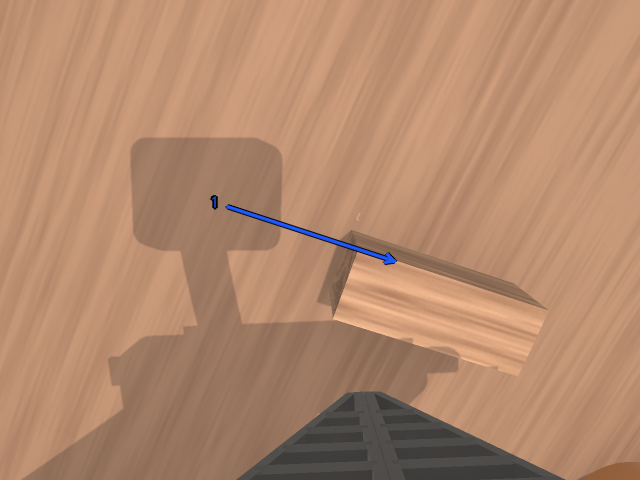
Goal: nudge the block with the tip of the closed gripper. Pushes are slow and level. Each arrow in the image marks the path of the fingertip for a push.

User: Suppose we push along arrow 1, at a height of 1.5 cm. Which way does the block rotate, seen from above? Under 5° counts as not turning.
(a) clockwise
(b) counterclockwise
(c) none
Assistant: a
